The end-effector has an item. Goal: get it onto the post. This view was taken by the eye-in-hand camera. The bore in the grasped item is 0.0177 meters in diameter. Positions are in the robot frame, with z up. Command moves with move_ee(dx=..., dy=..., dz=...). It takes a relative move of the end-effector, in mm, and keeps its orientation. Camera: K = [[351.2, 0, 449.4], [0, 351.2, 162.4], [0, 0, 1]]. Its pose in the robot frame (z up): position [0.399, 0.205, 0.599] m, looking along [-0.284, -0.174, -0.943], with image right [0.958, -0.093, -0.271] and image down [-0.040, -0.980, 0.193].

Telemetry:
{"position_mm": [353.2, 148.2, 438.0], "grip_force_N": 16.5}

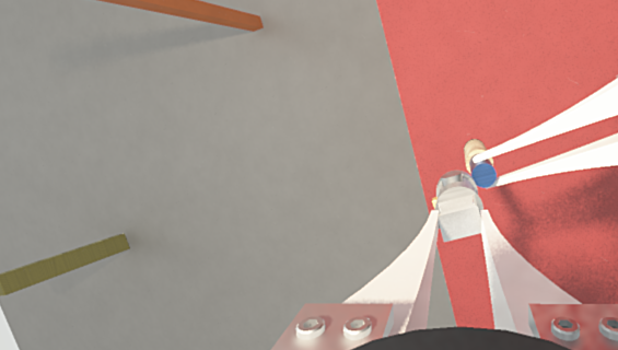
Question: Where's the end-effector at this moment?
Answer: [353.2, 148.2, 438.0]
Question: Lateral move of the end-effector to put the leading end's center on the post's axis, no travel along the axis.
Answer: move_ee(dx=17.9, dy=6.7, dz=-4.7)
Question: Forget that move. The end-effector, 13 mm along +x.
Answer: move_ee(dx=13.0, dy=0.0, dz=0.0)
